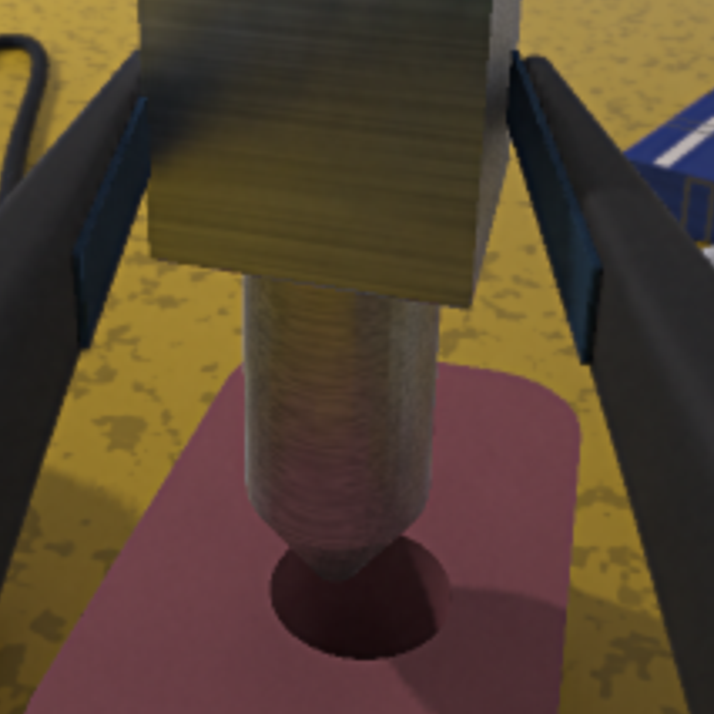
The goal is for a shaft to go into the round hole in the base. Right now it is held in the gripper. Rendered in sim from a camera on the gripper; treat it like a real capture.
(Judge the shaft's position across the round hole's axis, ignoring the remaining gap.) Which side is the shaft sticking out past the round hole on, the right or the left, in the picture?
left
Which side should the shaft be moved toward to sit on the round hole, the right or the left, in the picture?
right
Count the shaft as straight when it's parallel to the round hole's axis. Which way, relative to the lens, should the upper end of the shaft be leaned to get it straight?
Away from the lens
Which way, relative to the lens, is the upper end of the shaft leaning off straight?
Toward the lens
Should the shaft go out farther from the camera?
No
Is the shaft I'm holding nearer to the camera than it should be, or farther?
It's farther than it should be.
